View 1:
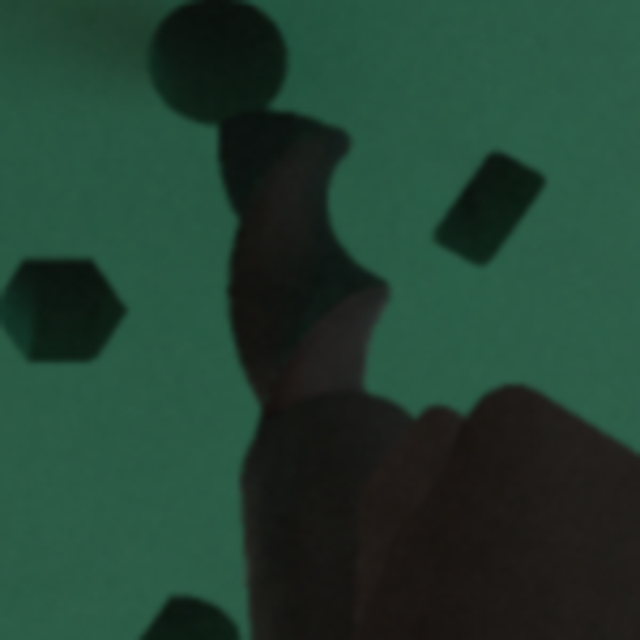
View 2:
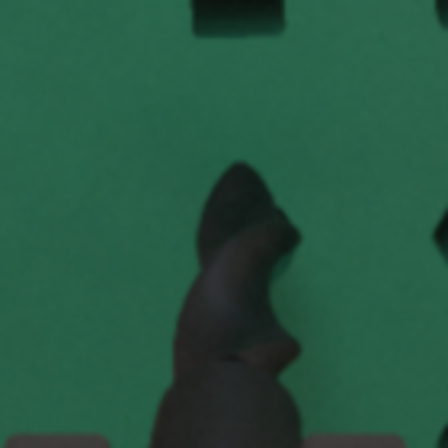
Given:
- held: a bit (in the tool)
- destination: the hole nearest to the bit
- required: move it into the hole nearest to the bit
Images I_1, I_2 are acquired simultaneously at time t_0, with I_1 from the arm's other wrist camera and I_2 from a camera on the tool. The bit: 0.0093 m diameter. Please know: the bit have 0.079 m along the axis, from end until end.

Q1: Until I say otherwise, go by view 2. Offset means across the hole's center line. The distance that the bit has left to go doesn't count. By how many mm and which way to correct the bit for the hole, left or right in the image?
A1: 1.1 mm left
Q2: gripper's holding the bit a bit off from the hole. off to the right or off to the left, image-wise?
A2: to the right
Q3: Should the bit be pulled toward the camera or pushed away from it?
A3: pushed
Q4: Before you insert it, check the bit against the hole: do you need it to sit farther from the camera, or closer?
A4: Farther
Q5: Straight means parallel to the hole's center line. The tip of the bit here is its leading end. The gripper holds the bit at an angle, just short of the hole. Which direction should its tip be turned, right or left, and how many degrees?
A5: Left, 4 degrees
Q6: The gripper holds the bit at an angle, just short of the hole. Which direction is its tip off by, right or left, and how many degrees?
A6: Right, 4 degrees
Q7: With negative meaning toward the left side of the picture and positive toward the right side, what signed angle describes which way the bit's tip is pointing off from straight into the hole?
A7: +4°
